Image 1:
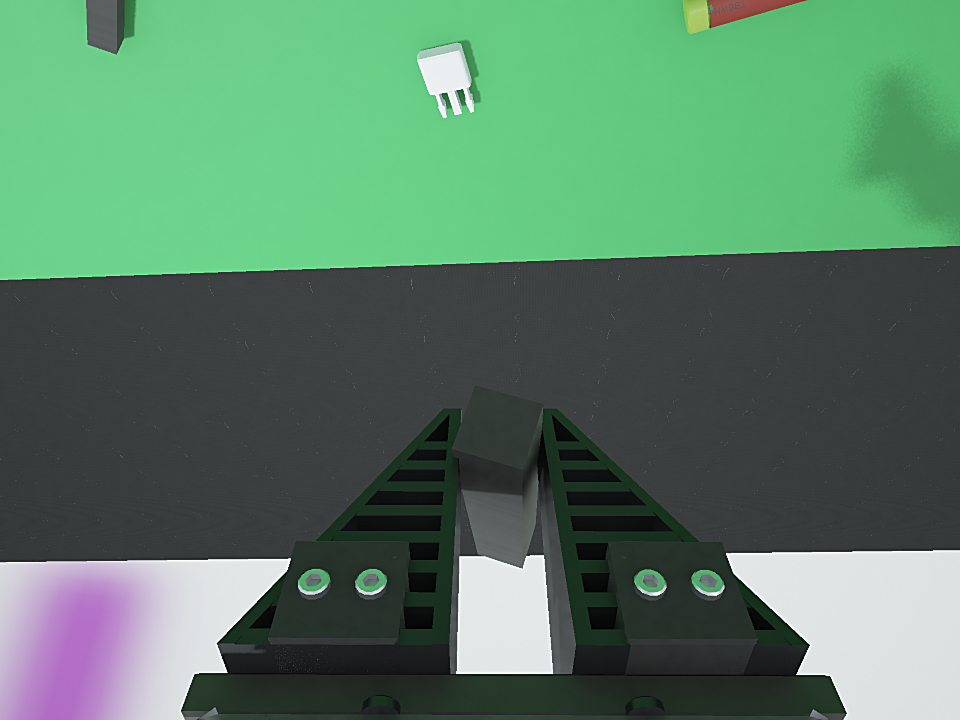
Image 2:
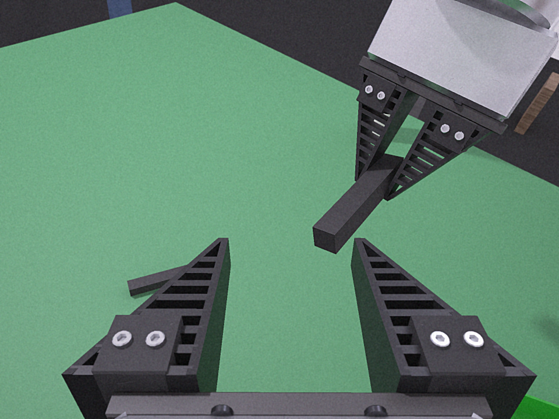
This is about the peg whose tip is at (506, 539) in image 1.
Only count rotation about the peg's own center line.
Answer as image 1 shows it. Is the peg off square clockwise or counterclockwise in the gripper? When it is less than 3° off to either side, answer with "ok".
clockwise
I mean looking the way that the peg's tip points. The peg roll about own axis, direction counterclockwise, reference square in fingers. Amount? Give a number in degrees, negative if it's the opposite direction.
-18
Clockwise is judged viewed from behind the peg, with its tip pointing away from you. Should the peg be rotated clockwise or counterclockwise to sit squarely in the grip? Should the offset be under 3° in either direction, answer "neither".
counterclockwise
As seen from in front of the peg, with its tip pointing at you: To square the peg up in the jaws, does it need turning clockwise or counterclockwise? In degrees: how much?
18° clockwise
